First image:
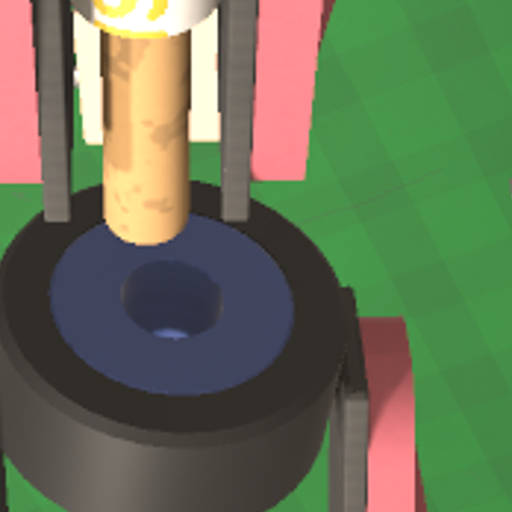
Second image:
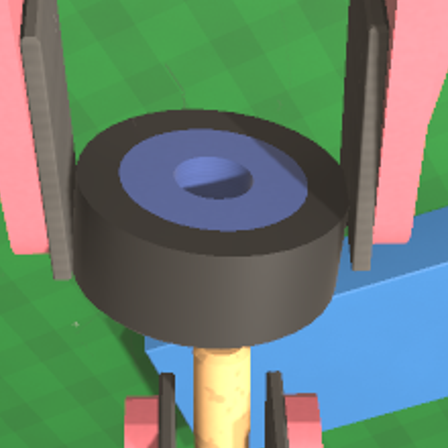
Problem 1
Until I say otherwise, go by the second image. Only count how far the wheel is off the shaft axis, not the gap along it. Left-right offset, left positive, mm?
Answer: 2.0 mm

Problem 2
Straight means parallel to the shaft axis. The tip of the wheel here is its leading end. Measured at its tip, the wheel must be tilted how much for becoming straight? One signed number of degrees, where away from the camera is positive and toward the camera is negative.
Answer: -3°

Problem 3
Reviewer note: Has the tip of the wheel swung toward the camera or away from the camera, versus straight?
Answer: The tip has swung 3° away from the camera.

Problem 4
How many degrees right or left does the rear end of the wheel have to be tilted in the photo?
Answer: 6° left.

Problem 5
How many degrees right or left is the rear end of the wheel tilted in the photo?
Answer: 6° right.

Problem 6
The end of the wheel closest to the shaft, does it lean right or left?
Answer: It leans left.
